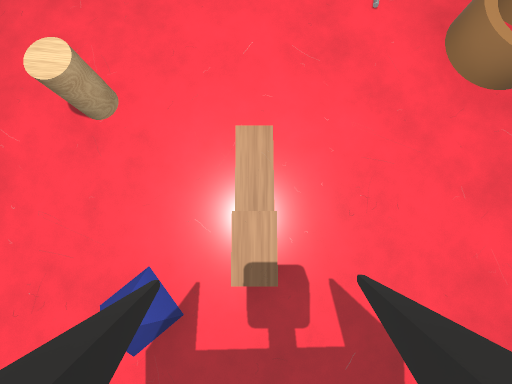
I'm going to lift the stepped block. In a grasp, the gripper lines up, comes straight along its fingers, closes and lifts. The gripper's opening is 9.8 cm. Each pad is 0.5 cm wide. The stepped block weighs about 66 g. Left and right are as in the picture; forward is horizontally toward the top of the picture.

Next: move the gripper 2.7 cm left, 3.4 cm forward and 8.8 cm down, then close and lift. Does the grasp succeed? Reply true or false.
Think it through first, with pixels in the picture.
Open fingertips: (169, 224) and (283, 221)
Their height above the table: 2.1 cm
Way in: clear.
The fingers overlap it by 1.8 cm from their tips.
Width at the pads: 3.5 cm
Once gripped, the pads press on it head-on.
Weight: about 66 g
Center of mass: (254, 222)
The pads can hold that.
Answer: true
